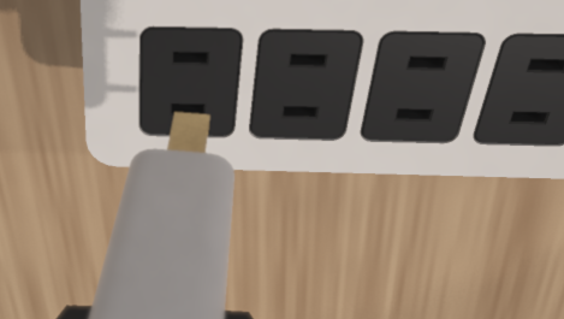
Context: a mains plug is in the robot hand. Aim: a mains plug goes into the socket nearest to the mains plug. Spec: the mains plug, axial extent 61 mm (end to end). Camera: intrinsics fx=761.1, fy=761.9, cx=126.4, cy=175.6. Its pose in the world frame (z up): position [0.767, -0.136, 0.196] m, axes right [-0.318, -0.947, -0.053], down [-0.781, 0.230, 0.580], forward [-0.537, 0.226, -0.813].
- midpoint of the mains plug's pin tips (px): (190, 145)
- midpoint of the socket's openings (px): (188, 84)
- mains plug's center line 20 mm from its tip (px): (179, 212)
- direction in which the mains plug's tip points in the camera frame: [0.16, -0.58, 0.80]
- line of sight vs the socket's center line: 29 deg
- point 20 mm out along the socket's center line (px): (190, 133)
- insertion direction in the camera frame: [0.05, -0.58, 0.81]
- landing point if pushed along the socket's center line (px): (188, 70)
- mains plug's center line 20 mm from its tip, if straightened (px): (192, 212)
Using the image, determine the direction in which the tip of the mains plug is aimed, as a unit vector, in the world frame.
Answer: [-0.02, -0.10, -0.99]
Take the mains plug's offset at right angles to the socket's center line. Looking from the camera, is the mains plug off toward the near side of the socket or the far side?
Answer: Near side
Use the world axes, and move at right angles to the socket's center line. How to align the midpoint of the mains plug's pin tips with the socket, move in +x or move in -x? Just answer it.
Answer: -x
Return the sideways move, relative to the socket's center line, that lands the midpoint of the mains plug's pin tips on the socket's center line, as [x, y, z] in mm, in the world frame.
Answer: [-3.3, 0.9, 0.0]
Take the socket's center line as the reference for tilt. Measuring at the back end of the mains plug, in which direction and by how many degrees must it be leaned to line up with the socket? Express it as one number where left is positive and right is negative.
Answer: -6°
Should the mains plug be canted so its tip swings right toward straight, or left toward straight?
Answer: Left
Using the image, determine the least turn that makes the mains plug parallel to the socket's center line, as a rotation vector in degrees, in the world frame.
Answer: [6, -1, 0]
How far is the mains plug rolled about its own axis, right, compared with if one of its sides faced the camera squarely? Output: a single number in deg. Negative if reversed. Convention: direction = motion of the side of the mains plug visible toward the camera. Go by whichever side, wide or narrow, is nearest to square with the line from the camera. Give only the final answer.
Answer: -5
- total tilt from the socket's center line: 6 deg
